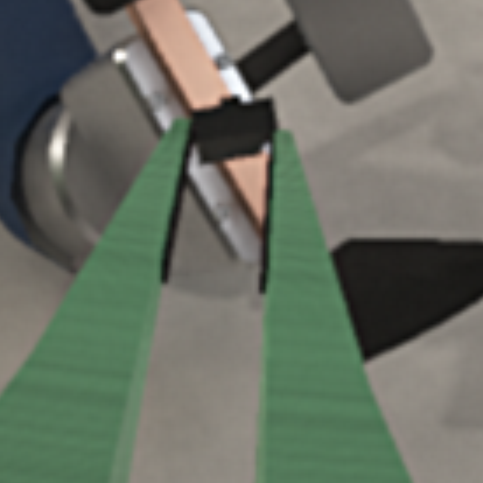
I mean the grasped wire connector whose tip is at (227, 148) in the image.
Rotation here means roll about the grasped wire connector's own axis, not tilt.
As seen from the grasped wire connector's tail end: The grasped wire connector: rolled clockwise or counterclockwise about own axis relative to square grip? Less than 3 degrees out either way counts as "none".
Counterclockwise
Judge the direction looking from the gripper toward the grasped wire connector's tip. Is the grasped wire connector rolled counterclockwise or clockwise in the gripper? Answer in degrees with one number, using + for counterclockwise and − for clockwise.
+16
